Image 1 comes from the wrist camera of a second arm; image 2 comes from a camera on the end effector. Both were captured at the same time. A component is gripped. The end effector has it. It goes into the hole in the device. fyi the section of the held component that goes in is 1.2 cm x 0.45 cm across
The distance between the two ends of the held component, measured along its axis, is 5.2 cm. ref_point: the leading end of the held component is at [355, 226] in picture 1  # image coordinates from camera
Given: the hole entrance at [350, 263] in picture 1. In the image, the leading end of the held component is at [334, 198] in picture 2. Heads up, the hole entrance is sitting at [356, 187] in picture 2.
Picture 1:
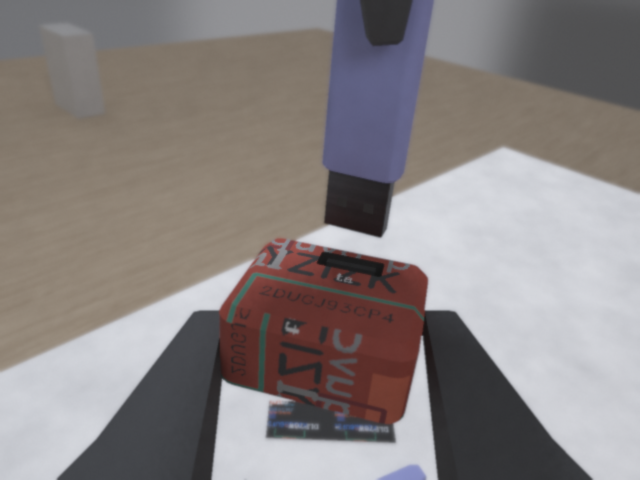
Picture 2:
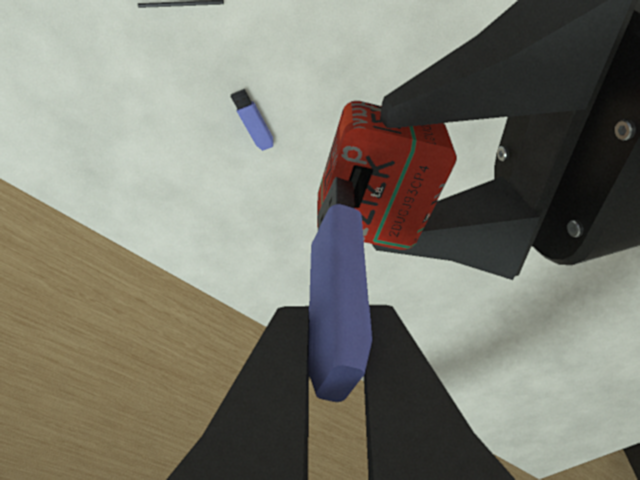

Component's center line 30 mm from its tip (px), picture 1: [375, 70]
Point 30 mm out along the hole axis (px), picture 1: [371, 109]
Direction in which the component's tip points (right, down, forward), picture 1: [-0.09, 0.86, 0.50]
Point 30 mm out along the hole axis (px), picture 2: [363, 271]
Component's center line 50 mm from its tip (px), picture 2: [339, 374]
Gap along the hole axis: 5 mm
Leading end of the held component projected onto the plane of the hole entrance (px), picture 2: [334, 185]
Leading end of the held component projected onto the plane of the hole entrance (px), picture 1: [352, 249]
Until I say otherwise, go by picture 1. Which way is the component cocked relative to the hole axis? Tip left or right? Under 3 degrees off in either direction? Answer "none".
none
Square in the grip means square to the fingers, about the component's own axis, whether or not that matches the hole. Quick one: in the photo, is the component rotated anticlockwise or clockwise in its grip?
It's rotated clockwise in its grip.
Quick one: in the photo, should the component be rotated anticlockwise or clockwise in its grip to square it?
It should be rotated anticlockwise in its grip.
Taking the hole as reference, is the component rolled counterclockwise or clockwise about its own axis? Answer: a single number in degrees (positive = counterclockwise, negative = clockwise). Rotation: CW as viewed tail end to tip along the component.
-7
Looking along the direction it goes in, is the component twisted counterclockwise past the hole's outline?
No.
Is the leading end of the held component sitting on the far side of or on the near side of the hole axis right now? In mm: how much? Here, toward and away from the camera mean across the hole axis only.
Far side, 6 mm
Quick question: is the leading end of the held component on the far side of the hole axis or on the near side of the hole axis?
Far side
